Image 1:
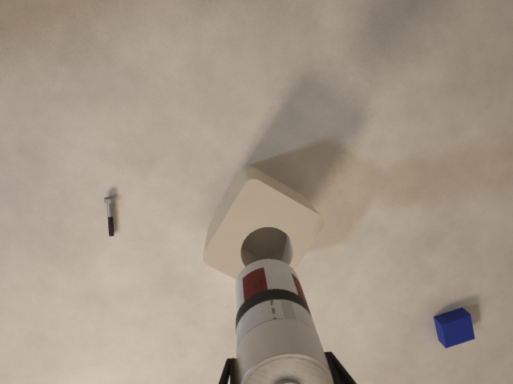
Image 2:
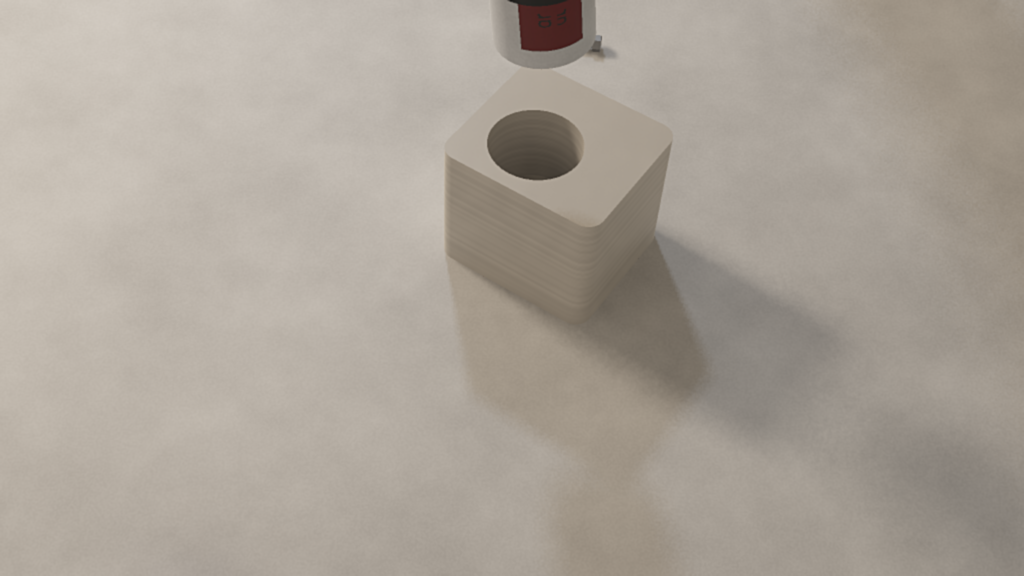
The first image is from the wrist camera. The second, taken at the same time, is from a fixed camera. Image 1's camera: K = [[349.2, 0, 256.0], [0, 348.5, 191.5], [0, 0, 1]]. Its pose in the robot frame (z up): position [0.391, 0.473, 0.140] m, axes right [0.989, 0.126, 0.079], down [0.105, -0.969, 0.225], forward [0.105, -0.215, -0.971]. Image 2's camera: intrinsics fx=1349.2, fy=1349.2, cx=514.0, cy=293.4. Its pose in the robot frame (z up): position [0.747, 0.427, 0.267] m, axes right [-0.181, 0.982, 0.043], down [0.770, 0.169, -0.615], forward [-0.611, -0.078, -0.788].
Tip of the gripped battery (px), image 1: [267, 287]
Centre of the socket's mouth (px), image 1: [267, 252]
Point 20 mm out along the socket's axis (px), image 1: [271, 265]
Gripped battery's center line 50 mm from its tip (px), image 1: [281, 366]
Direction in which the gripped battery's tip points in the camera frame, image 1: [-0.08, -0.33, 0.94]
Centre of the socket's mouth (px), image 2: [535, 144]
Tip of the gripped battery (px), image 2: [544, 34]
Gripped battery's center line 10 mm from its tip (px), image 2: [542, 10]
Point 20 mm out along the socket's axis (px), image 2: [539, 101]
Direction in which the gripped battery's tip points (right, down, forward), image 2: [0.06, 0.62, 0.78]
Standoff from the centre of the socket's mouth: 44.5 mm
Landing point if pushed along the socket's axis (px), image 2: [536, 133]
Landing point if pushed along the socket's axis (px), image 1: [259, 252]

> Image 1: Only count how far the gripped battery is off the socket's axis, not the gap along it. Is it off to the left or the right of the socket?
left

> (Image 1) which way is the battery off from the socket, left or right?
left

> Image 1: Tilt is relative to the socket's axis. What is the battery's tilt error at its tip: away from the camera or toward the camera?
The tip is off by 6° toward the camera.

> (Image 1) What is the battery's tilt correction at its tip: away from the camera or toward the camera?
The tip needs 6° away from the camera.

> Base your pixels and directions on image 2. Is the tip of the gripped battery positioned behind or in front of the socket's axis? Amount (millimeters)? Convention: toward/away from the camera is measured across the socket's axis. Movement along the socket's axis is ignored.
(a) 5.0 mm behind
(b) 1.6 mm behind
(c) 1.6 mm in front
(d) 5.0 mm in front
a

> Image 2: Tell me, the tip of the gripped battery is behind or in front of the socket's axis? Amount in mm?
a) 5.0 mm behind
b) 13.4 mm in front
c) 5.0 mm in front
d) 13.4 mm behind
a
